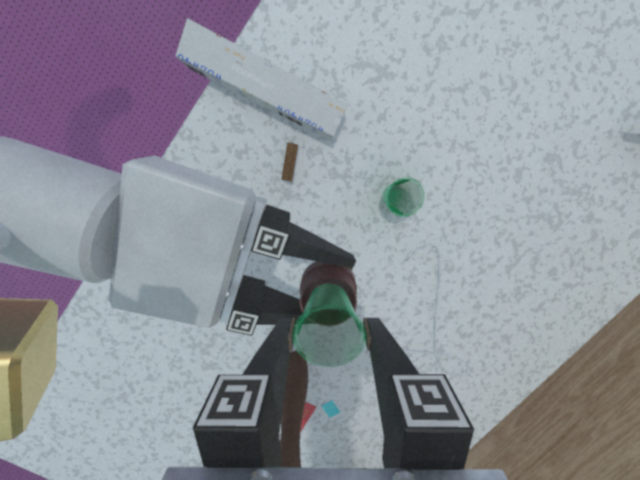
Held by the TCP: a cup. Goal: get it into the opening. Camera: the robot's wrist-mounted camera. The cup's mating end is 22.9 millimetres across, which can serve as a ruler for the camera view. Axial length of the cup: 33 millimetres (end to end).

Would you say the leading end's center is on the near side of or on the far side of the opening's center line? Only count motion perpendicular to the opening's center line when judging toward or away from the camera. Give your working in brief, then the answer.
Leading end at [328, 300], opening at [328, 302]
Gap along the axis ≈ 4.9 mm
Pushed straight in, it lands at [328, 295]
Its miss has a component of 6.6 px to the near side
Scale that way ≈ 1.39 px/mm
Offset = 6.6 / 1.39 = 4.7 mm
Answer: Near side
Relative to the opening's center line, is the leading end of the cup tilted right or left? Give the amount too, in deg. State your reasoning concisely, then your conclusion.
Leading end at [328, 300]
30 mm back along its center line: [329, 334]
If it were straight, that would be at [329, 334]
The difference has a component of 0.1 px left
At about 2.04 px/mm, that's 0.1 / 2.04 = 0.0 mm
Its back end leans asin(0.0 / 30) = 0° that way
Answer: 0 deg
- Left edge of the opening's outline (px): [301, 302]
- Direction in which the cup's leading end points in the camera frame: [0.03, -0.33, 0.94]
